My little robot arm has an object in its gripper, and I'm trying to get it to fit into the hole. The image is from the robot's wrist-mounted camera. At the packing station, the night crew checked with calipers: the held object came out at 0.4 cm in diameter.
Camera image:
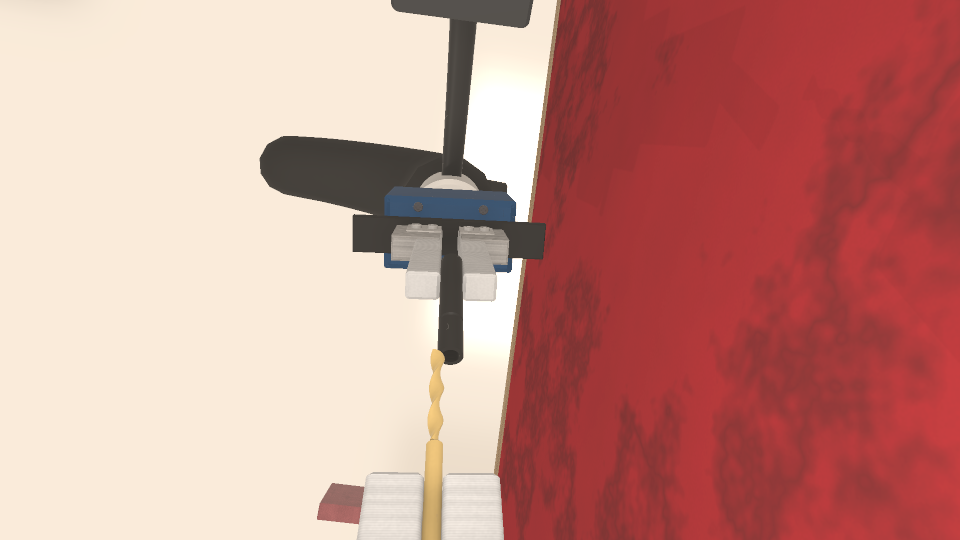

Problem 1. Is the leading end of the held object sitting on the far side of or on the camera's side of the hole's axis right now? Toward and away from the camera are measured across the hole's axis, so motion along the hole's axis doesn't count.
camera's side
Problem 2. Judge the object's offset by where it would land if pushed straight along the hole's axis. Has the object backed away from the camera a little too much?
No
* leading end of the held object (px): x=437, y=352
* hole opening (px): x=450, y=356
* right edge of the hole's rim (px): x=459, y=356
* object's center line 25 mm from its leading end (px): x=435, y=428
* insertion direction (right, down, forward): [-0.03, -0.62, 0.79]
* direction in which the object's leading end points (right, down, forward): [-0.04, -0.62, 0.79]
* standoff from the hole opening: 6.7 mm
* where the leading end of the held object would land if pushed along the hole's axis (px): x=438, y=335
